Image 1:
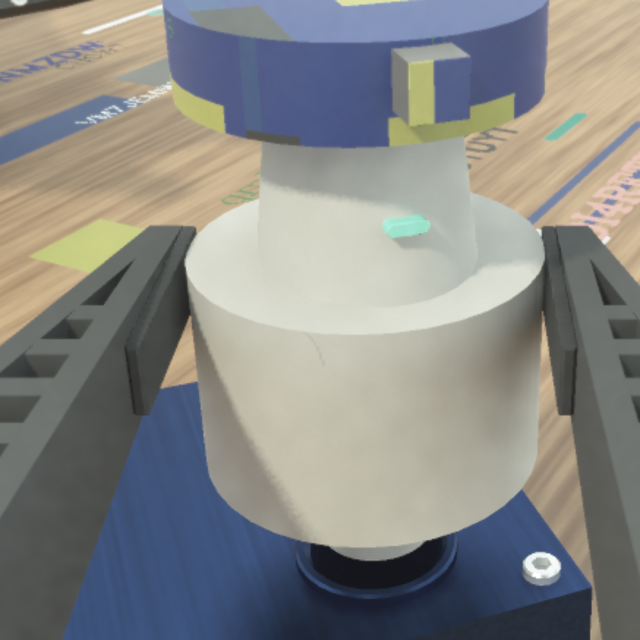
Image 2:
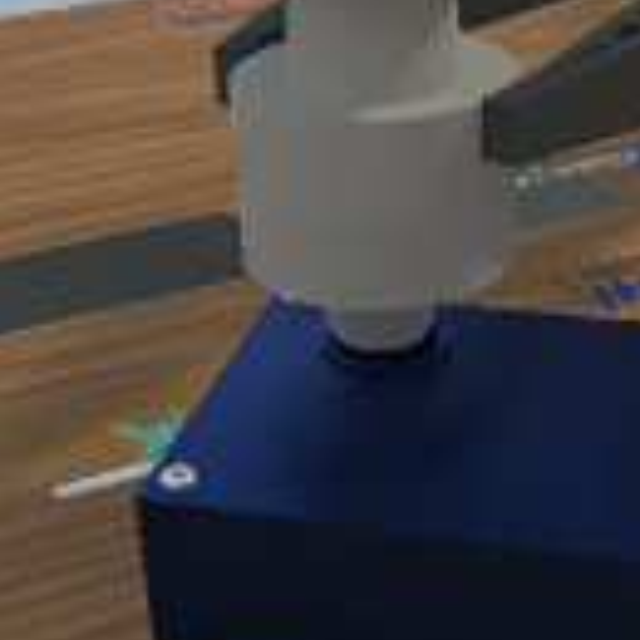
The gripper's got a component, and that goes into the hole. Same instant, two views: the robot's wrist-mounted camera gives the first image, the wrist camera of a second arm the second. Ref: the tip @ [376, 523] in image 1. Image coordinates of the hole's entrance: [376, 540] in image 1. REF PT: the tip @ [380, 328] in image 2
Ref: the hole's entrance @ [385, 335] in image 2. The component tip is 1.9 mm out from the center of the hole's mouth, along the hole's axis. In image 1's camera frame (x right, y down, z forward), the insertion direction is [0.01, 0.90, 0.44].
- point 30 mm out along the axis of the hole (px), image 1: [367, 365]
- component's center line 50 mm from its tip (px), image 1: [365, 213]
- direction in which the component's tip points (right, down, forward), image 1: [0.00, 0.90, 0.44]
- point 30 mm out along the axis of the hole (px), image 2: [383, 173]
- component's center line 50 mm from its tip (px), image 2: [373, 41]
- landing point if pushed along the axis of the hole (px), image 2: [380, 338]
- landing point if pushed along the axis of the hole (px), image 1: [376, 534]

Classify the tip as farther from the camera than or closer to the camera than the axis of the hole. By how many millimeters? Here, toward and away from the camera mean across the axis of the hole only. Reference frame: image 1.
farther, 1.6 mm

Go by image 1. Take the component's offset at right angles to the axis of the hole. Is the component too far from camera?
Yes

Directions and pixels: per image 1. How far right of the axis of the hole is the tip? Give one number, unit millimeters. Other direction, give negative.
0.1

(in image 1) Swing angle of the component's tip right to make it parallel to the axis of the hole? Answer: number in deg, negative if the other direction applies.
0.7
